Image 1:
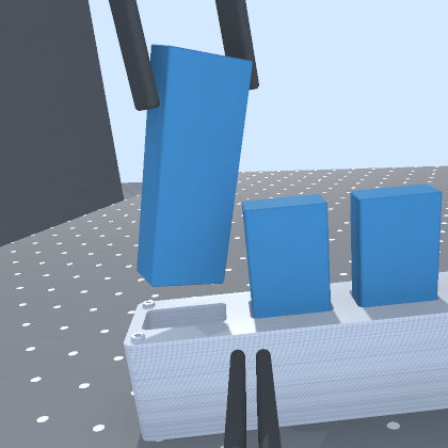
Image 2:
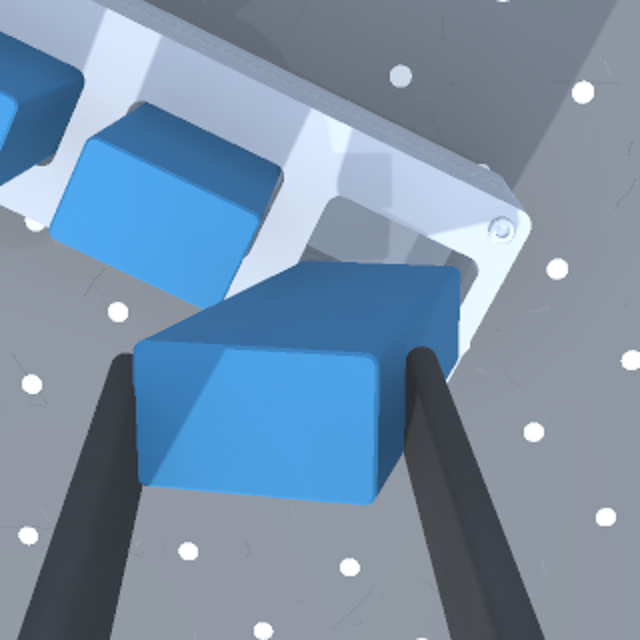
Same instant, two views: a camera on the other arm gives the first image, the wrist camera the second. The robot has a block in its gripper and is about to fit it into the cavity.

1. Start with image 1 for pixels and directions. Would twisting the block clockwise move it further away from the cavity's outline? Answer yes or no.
No

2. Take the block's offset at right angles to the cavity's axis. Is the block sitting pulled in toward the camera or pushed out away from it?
Pushed out away from the camera, 4 mm.

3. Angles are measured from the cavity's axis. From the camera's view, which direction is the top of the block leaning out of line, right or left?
Right

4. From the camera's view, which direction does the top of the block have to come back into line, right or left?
Left

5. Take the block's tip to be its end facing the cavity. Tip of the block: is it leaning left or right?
Left.
